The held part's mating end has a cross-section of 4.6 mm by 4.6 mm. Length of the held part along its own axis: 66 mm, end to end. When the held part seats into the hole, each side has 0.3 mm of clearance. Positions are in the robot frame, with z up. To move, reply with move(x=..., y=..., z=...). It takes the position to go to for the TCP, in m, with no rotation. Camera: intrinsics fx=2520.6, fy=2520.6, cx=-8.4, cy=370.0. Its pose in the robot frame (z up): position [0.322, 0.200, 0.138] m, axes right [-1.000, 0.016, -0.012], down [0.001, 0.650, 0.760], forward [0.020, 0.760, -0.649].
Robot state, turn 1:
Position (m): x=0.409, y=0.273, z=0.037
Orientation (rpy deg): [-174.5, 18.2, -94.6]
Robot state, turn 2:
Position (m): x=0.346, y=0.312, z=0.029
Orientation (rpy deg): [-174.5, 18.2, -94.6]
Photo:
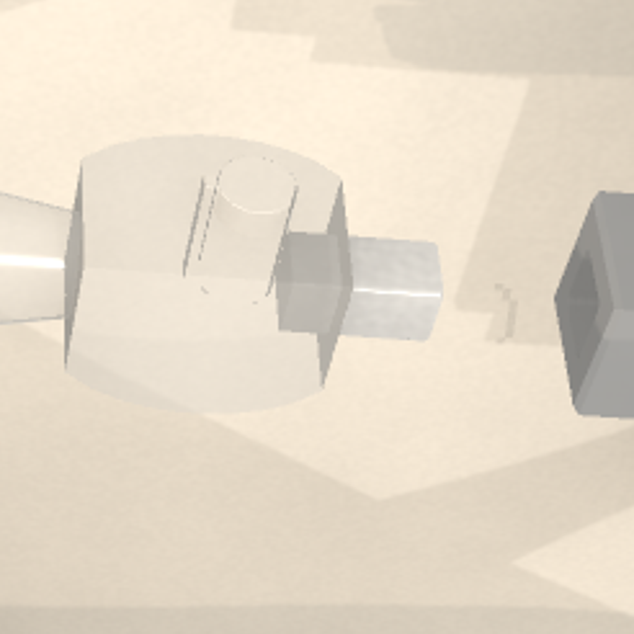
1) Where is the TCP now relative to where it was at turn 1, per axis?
x=-0.063, y=0.039, z=-0.008

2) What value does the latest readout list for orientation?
[-174.5, 18.2, -94.6]

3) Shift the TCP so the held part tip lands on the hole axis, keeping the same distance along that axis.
move(x=0.346, y=0.312, z=0.029)

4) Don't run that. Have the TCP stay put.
move(x=0.346, y=0.312, z=0.029)
